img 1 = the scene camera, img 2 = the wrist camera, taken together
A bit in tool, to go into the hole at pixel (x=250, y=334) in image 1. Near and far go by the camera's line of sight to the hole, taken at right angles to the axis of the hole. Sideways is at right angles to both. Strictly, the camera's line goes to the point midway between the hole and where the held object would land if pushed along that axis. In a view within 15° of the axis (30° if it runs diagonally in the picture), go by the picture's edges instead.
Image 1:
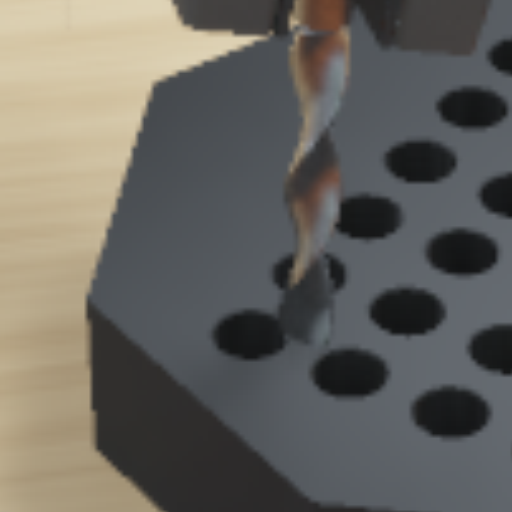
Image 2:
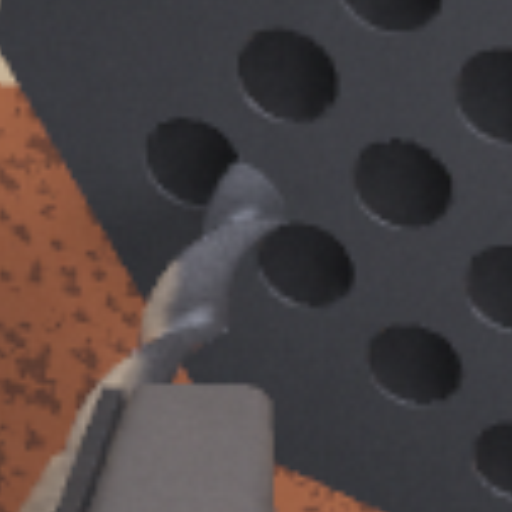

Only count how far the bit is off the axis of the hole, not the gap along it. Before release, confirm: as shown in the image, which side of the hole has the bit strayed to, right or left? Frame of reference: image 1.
Right
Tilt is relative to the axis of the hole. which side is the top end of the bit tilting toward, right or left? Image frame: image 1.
right
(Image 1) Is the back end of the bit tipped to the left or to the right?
right
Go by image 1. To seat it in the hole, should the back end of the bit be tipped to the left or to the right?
left
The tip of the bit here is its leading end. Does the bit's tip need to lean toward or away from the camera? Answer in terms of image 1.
It needs to lean away from the camera.
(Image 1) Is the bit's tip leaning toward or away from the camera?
It's leaning toward the camera.
